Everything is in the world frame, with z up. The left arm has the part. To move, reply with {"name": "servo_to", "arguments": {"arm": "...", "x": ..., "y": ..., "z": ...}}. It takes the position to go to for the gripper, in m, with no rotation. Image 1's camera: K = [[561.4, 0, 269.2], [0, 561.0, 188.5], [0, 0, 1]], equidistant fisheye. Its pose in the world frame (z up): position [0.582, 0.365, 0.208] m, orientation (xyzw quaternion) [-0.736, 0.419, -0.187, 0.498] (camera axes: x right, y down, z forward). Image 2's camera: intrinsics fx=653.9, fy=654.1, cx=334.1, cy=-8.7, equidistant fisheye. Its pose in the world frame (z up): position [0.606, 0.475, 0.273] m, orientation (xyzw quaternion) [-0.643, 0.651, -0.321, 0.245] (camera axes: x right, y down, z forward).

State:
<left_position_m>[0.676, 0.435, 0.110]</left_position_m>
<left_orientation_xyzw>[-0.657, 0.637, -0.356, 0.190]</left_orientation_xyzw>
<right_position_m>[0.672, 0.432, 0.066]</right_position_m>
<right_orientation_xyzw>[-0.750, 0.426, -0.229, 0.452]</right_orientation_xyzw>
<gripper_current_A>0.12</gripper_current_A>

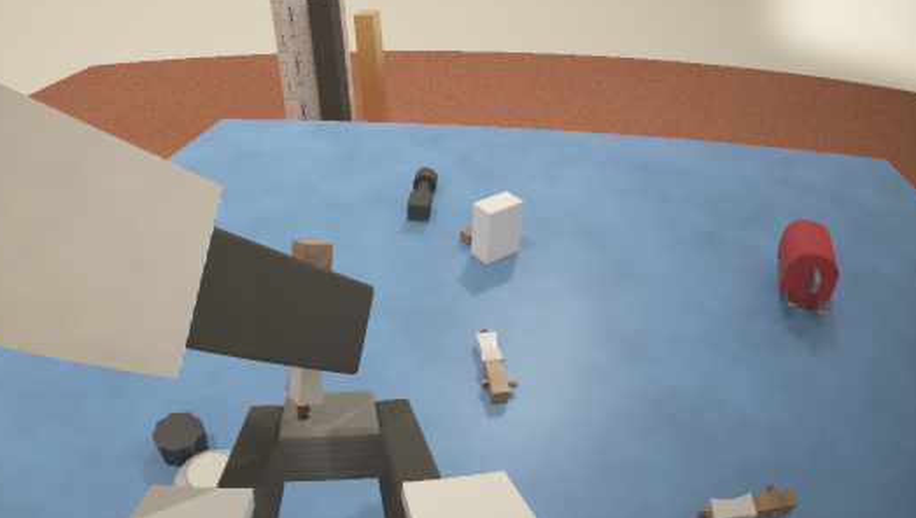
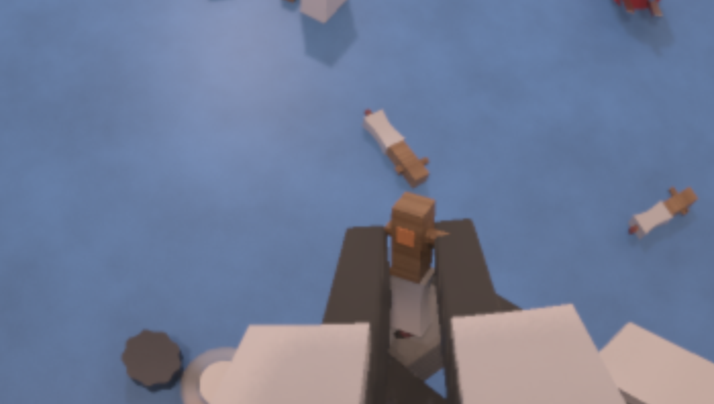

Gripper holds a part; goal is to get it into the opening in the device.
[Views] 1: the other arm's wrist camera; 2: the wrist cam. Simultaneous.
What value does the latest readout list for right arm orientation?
[-0.750, 0.426, -0.229, 0.452]

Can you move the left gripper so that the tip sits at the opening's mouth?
{"name": "servo_to", "arguments": {"arm": "left", "x": 0.677, "y": 0.436, "z": 0.106}}

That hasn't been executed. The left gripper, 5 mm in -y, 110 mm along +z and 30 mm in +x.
{"name": "servo_to", "arguments": {"arm": "left", "x": 0.706, "y": 0.430, "z": 0.220}}
